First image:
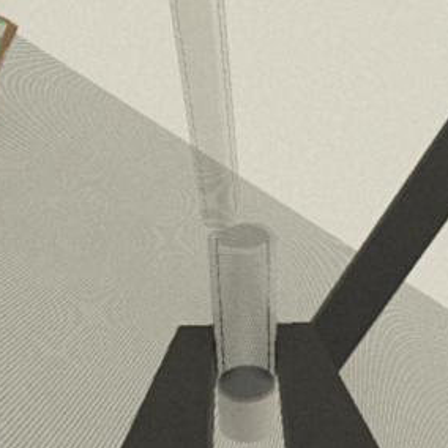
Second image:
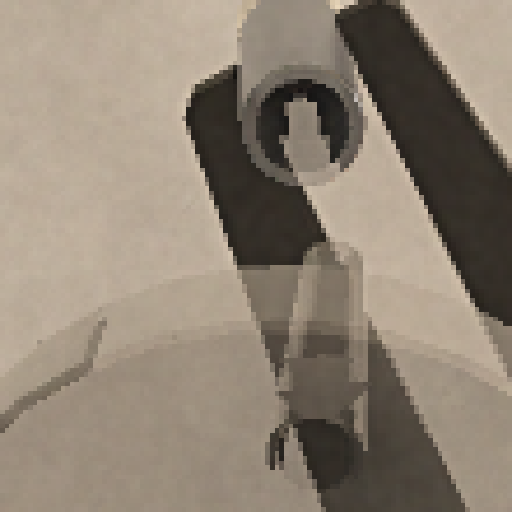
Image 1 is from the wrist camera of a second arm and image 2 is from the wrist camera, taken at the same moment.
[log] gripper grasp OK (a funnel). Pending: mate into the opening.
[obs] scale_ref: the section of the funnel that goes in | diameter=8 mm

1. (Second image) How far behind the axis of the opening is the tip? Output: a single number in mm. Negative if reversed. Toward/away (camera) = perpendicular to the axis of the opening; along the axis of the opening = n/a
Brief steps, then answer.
The second image: tip at [333, 271], opening at [303, 126]
The first image: tip at [222, 220], opening at [242, 236]
Let g be the gap along the axis, d the offset away from the second image's camera, and s the offset to the right in the second image
s ≈ 1.2 mm
In the second image it looks 14.4 mm out along the axis: 0.27 g + 0.96 d - 0.01 s = 14.4
In the first image it looks 2.6 mm out along the axis: 0.89 g - 0.43 d - 0.16 s = 2.6
Solving: g = 9.1 mm, d = 12.4 mm
Answer: 12.4
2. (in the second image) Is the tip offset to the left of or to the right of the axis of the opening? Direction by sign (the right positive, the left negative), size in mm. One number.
1.2
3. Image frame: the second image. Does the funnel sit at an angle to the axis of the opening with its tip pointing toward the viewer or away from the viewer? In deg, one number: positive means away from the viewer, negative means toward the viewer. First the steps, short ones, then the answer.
Tip at [333, 271]
50 mm back along its center line: [314, 470]
If it were straight, that would be at [360, 474]
The difference has a component of 9.2 px toward the viewer
At about 11.26 px/mm, that's 9.2 / 11.26 = 0.8 mm
Its back end leans asin(0.8 / 50) = 1° that way, so its tip points away from the viewer
Answer: 1
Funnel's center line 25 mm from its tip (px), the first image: [203, 58]
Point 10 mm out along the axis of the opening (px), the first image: [240, 184]
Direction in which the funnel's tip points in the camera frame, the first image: [0.05, 0.83, 0.56]
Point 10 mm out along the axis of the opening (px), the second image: [306, 154]
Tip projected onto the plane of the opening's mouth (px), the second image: [329, 242]
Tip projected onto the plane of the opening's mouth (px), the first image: [224, 269]
